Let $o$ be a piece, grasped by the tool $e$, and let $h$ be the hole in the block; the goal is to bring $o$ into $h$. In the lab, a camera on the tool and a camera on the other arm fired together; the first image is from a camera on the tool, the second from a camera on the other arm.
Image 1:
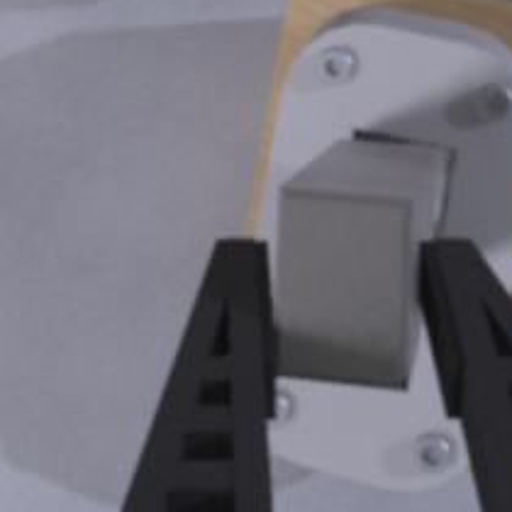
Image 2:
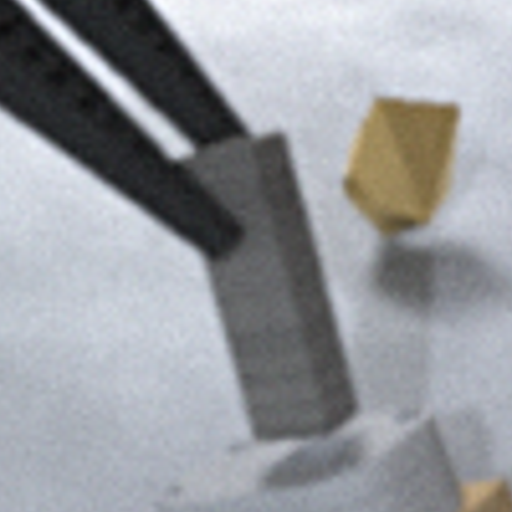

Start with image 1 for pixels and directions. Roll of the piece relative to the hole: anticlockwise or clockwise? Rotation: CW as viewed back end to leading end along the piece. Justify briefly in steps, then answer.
Across its leading end, its midline runs from [343, 205] to [428, 213]
Matched to the hole, that would run from [344, 198] to [427, 219]
So it's rolled about 9° anticlockwise
So: Anticlockwise

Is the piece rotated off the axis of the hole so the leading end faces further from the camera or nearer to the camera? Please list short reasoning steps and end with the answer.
Leading end at [385, 209]
30 mm back along its center line: [361, 252]
If it were straight, that would be at [368, 301]
The difference has a component of 44.7 px nearer to the camera
At about 11.07 px/mm, that's 44.7 / 11.07 = 4.0 mm
Its back end leans asin(4.0 / 30) = 8° that way, so its leading end points further from the camera
So: Further

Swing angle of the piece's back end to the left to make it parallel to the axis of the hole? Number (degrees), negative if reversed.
-3

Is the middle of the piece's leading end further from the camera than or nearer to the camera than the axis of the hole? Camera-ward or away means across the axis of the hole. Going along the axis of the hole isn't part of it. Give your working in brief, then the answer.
Image 1: leading end at [385, 209], hole at [391, 206]
Image 2: leading end at [308, 429], hole at [312, 452]
Let g be the gap along the axis, d the offset away from image 1's camera, and s the offset to the right in image 1
s ≈ -0.5 mm
In image 1 it looks 0.4 mm out along the axis: 0.27 g + 0.96 d + 0.01 s = 0.4
In image 2 it looks 3.7 mm out along the axis: 0.97 g + 0.16 d - 0.16 s = 3.7
Solving: g = 3.8 mm, d = -0.7 mm
So: Nearer
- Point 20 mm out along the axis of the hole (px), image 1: [381, 261]
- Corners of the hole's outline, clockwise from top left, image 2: [258, 472], [300, 443], [366, 431], [325, 462]
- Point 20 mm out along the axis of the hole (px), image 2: [265, 340]
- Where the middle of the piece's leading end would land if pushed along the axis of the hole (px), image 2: [316, 450]
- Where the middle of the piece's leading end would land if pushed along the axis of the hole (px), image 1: [387, 199]

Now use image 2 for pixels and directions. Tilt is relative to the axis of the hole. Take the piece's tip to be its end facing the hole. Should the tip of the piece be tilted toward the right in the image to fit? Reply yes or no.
yes

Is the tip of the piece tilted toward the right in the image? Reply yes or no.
no

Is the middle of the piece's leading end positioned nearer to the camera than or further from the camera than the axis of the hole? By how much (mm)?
Nearer, 0.1 mm
